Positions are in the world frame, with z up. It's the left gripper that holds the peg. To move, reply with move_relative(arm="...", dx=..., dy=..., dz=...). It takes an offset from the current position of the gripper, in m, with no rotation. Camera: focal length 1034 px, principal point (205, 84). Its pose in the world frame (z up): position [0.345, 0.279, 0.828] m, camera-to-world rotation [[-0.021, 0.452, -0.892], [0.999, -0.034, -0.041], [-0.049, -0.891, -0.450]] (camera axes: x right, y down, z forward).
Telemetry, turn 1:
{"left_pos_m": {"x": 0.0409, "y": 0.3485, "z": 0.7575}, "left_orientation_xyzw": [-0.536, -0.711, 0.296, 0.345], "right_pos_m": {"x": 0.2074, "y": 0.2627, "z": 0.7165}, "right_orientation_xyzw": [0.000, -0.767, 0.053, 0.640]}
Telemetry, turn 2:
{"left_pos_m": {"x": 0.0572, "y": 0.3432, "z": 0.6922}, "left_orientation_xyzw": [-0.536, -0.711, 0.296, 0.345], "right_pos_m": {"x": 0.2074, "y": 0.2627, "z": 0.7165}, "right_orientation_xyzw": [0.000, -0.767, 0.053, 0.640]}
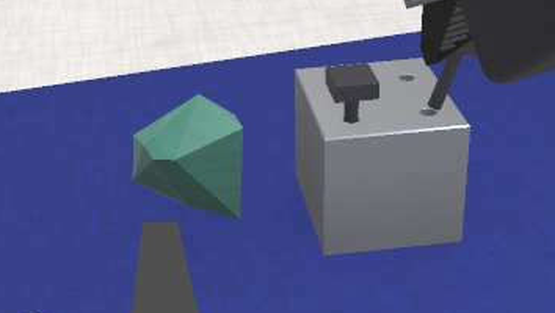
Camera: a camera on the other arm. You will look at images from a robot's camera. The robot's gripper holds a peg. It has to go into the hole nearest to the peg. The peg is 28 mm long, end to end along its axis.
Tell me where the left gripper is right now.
{"x": 0.0572, "y": 0.3432, "z": 0.6922}
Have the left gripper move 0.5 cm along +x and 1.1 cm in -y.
move_relative(arm="left", dx=0.0050, dy=-0.0110, dz=0.0000)
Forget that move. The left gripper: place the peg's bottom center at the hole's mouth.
move_relative(arm="left", dx=0.0020, dy=-0.0021, dz=-0.0008)
